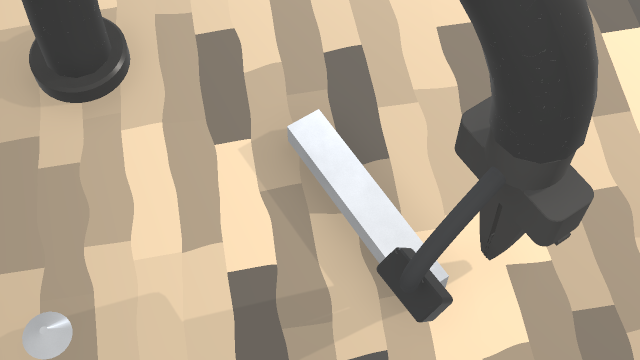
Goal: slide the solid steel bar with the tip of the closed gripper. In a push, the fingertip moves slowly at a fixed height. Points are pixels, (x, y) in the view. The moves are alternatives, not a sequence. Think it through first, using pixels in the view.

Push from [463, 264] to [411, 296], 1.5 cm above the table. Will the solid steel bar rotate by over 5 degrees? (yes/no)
Center of mass: [363, 204]
Looking along the push, its line passes 9.0 cm left of the center of mass.
Pushing on the left turns it clockwise.
Answer: yes

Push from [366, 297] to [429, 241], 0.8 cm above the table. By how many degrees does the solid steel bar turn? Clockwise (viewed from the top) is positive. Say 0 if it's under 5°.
Center of mass: [363, 204]
Looking along the push, its line passes 6.0 cm right of the center of mass.
Pushing on the right turns it counterclockwise.
Answer: -25

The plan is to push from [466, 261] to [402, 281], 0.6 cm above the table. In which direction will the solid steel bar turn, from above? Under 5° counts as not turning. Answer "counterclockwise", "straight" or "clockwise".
Center of mass: [363, 204]
Looking along the push, its line passes 7.3 cm left of the center of mass.
Pushing on the left turns it clockwise.
Answer: clockwise

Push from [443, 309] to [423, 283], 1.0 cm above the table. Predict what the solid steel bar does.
Center of mass: [363, 204]
The line of the push goes through the center of mass.
That leaves almost no lever to turn it.
Answer: It slides along with almost no turn.

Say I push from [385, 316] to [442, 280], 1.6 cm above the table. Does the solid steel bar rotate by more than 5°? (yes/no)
Center of mass: [363, 204]
Looking along the push, its line passes 9.3 cm right of the center of mass.
Pushing on the right turns it counterclockwise.
Answer: yes
